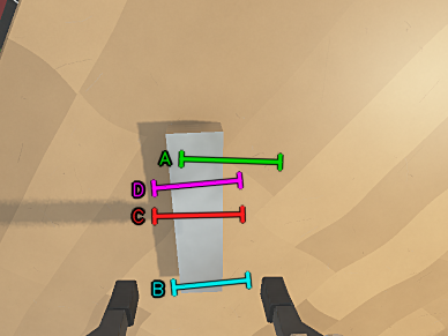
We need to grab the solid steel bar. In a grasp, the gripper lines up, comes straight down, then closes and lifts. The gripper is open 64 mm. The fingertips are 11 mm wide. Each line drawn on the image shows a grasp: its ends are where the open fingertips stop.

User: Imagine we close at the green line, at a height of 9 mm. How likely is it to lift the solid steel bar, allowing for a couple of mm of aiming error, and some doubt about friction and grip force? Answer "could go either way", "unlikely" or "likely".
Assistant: unlikely
